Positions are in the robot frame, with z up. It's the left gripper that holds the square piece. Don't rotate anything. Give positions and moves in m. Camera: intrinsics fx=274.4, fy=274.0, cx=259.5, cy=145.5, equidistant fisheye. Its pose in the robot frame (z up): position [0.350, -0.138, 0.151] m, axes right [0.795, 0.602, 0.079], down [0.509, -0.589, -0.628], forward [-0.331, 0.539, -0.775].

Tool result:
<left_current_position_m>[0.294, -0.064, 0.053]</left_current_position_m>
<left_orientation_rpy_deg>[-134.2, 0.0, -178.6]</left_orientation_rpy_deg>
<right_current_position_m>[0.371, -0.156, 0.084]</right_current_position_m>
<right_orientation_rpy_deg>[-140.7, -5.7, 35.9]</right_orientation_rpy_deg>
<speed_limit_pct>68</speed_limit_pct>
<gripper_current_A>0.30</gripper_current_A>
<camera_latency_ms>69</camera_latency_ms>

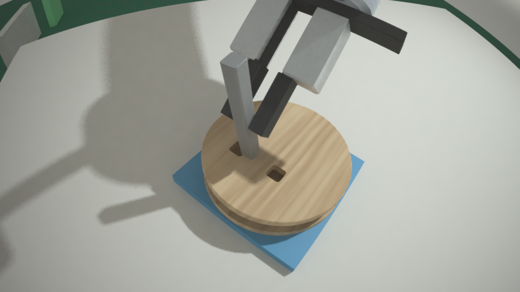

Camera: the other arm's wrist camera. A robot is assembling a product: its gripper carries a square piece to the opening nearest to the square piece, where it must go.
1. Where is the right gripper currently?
[0.371, -0.156, 0.084]
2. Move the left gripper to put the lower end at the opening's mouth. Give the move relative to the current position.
[-0.007, -0.002, -0.001]
